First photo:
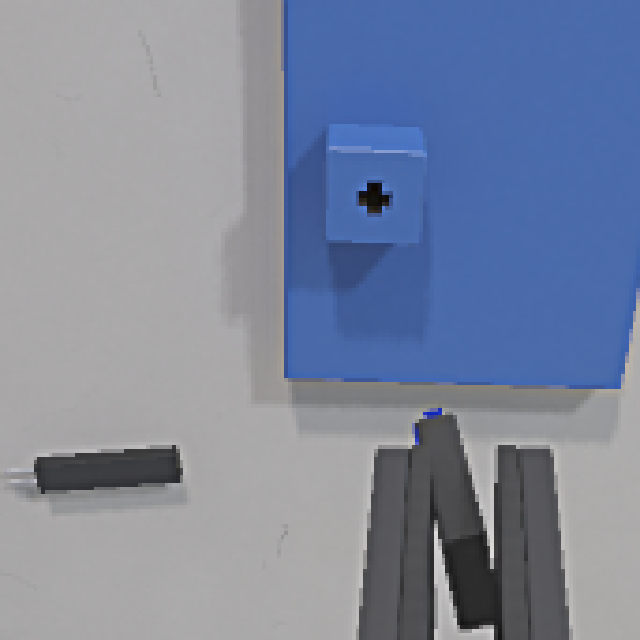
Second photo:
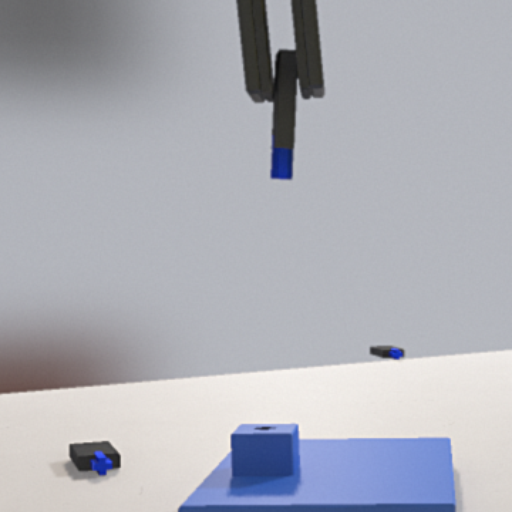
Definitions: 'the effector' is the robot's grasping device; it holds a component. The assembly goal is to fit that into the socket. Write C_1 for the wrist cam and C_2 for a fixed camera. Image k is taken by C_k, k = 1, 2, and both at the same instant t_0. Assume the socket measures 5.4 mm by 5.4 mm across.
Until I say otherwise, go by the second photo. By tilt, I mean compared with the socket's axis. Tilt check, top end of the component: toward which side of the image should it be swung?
Left
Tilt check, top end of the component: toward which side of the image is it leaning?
Right
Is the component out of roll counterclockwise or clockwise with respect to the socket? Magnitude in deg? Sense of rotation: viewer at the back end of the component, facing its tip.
Unclear from this view: probably between 5° clockwise and 23° counterclockwise. A closer look or another angle would help.
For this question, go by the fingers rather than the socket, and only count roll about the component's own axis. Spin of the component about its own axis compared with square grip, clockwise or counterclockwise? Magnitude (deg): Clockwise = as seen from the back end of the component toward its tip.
Can't tell exactly from this view: probably between 3° counterclockwise and 30° counterclockwise. A closer look or another angle would help.
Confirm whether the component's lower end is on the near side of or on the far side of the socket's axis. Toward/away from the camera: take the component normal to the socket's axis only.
Near side
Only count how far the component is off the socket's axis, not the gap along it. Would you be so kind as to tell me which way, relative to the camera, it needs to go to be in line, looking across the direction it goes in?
Away from the camera
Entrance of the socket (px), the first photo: [374, 198]
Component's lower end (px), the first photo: [435, 427]
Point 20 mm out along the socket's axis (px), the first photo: [376, 254]
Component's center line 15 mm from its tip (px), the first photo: [452, 500]
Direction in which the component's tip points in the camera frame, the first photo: [-0.15, -0.61, 0.78]
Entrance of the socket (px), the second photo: [265, 428]
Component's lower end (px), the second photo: [281, 179]
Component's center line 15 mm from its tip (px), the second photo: [284, 115]
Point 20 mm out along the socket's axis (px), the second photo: [262, 349]
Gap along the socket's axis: 61 mm
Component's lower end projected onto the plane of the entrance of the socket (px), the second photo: [288, 429]
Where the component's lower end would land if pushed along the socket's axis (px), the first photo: [413, 217]
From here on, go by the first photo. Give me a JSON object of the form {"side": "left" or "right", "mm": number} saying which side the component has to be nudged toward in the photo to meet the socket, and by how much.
{"side": "left", "mm": 6}
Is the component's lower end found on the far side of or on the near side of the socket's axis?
Far side
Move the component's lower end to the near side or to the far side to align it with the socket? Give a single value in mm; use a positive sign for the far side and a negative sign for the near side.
-3
